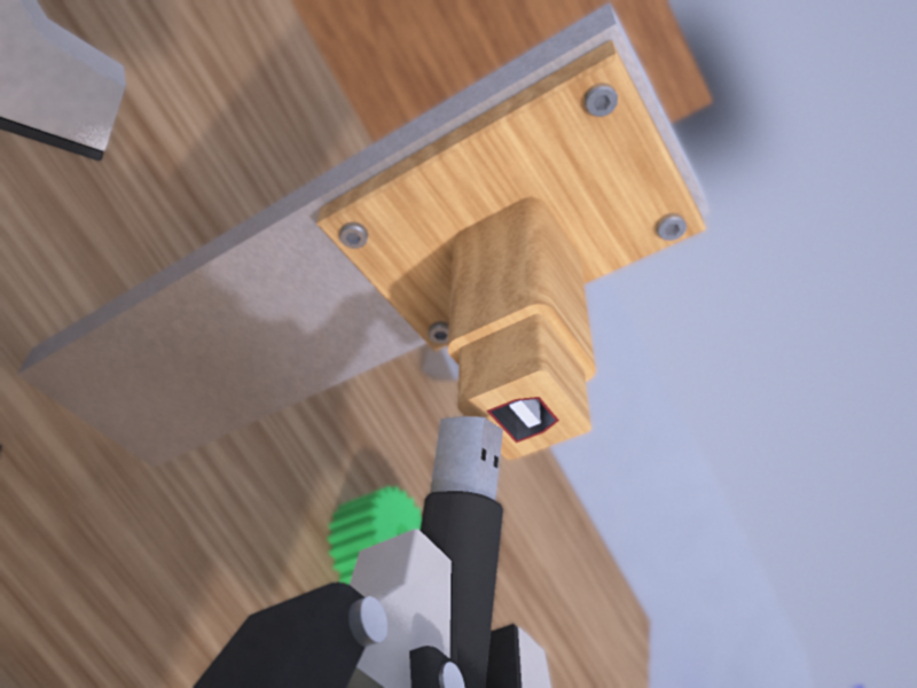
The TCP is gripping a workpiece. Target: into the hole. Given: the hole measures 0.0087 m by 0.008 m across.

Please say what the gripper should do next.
Tilt the workpiece's back end 7° right and 21° towards the camera, pivoting on its tip. Move the workpiece 8.1 mm right and 3.5 mm away from the camera. Then slide it straight in.
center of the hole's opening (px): (525, 418)
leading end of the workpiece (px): (474, 424)
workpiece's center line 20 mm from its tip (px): (457, 554)
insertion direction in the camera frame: [0.03, -0.70, 0.72]
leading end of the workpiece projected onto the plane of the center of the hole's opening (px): (474, 404)
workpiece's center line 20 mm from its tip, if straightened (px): (472, 536)
